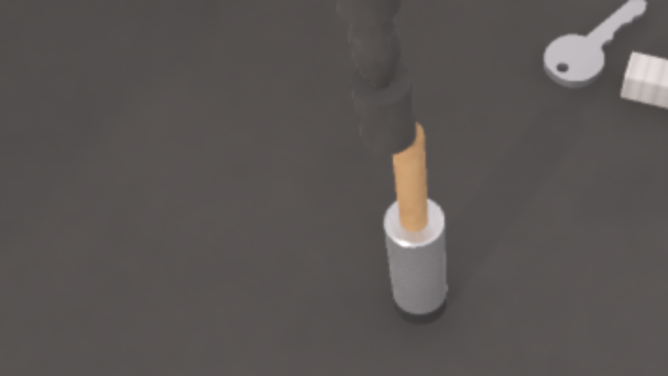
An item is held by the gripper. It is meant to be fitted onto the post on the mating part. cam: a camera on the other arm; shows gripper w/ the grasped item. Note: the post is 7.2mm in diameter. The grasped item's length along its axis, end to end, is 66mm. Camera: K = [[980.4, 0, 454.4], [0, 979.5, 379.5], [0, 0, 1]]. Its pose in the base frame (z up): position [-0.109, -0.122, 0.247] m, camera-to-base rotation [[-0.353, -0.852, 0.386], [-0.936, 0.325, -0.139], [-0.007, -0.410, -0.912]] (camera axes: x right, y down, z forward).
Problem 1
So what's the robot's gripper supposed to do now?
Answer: Move the item 3.9 mm to the right and 0.9 mm further from the camera. Then guide it straight on.

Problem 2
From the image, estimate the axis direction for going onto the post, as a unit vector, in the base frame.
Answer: [0.00, 0.00, -1.00]

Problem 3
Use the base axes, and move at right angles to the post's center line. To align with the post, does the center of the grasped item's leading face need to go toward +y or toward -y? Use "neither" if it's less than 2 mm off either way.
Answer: -y

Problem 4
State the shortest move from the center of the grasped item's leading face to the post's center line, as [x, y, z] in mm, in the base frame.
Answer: [-0.1, -4.0, 0.0]
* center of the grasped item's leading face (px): [389, 133]
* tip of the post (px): [407, 133]
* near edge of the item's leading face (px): [390, 156]
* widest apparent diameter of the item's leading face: 56 px
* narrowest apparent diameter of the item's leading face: 44 px
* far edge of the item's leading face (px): [387, 111]
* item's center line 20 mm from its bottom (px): [378, 66]
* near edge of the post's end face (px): [408, 147]
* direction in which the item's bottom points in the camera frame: [0.04, 0.43, 0.90]
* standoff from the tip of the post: 1.7 mm
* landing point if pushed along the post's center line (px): [389, 138]
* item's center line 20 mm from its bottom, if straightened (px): [382, 68]
